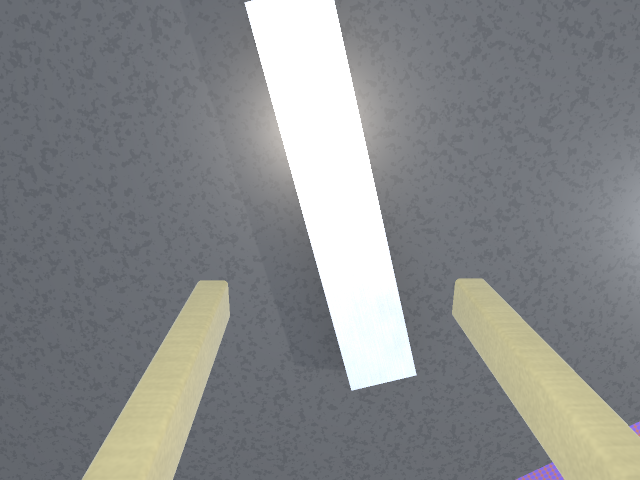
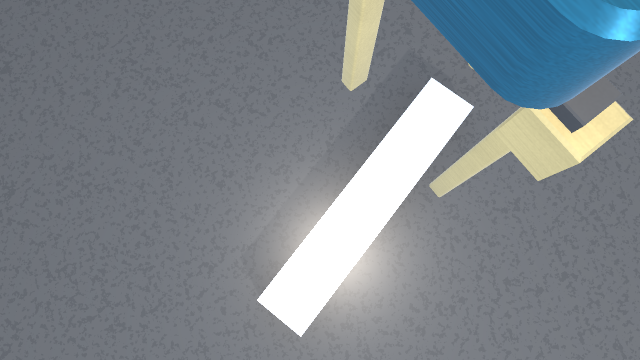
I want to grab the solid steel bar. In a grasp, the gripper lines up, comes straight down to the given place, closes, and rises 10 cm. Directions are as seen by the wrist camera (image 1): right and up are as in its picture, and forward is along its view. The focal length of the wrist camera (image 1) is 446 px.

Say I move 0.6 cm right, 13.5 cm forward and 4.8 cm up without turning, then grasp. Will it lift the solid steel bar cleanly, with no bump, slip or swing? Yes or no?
No

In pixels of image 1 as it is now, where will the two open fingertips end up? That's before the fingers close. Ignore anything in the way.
(286, 184) and (393, 184)

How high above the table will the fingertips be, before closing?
0.9 cm
